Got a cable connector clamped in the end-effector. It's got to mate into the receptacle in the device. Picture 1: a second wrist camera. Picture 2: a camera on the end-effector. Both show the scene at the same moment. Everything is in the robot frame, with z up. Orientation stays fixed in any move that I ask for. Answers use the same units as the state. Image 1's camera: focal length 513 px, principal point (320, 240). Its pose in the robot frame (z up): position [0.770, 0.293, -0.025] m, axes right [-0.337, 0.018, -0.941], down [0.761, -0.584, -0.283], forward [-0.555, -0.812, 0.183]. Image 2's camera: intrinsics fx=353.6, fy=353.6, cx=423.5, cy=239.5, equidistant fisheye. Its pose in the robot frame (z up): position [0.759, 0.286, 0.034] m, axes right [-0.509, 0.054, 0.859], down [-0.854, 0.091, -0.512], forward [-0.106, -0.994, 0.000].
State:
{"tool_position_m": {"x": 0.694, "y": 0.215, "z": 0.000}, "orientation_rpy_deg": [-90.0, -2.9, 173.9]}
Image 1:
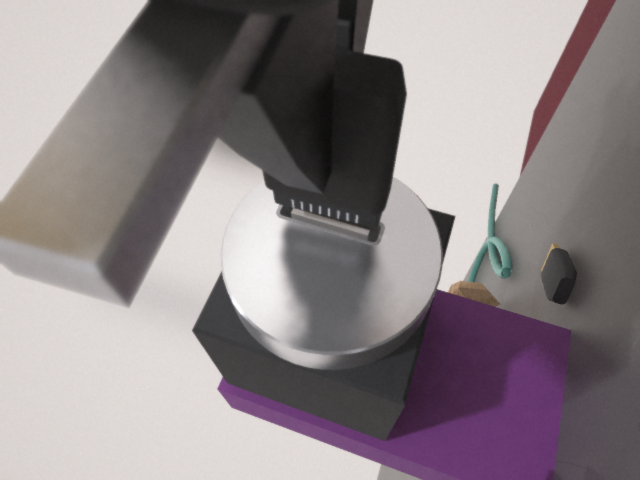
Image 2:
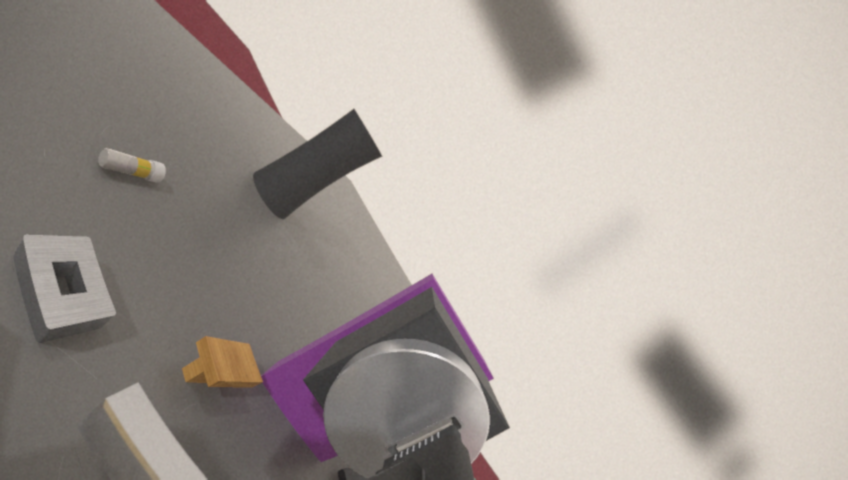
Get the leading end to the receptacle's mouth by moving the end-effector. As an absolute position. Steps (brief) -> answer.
Now at {"x": 0.694, "y": 0.215, "z": 0.000}
Move by {"x": -0.002, "y": -0.008, "z": 0.000}
x: 0.694 - 0.002 = 0.692
y: 0.215 - 0.008 = 0.207
z: 0.000 + 0.000 = 0.000
Answer: {"x": 0.692, "y": 0.207, "z": 0.000}
